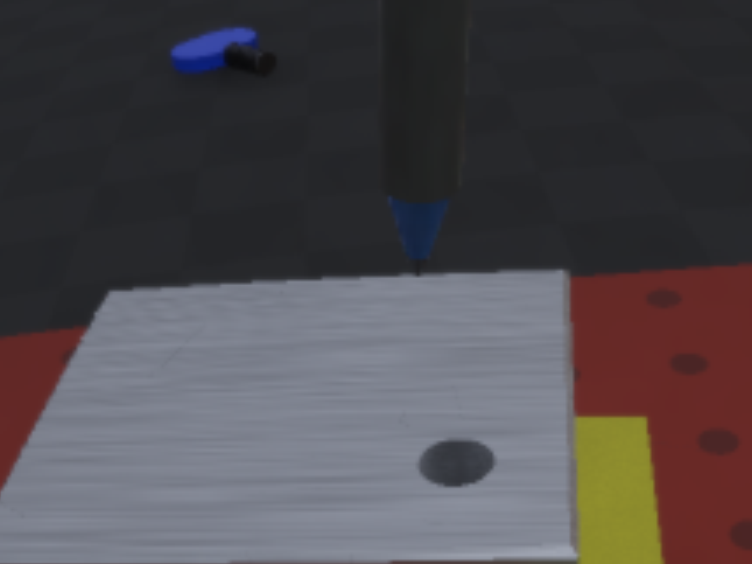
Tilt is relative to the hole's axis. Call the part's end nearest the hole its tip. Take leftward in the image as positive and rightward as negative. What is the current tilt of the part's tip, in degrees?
6°
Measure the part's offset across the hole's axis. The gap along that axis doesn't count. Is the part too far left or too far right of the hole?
left
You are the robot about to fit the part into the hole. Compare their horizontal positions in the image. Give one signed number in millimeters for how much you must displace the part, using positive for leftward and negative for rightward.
-2 mm
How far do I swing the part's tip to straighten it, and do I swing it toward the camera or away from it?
7°, toward the camera
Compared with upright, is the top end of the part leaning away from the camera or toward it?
toward
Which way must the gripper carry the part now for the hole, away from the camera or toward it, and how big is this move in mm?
Away from the camera, 2 mm.
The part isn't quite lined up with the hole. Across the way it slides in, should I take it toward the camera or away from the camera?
away
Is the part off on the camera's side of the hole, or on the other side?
the camera's side
